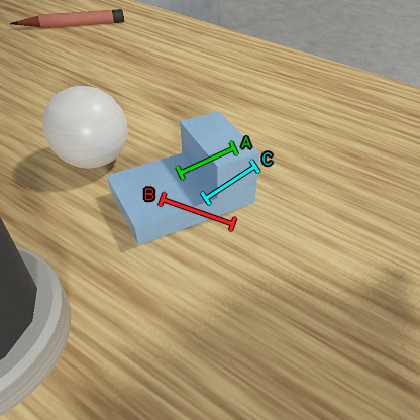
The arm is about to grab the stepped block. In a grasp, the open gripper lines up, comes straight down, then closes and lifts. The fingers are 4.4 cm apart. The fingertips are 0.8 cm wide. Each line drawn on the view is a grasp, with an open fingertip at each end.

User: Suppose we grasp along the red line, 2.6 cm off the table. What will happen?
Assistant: The fingers miss it, and close on air.
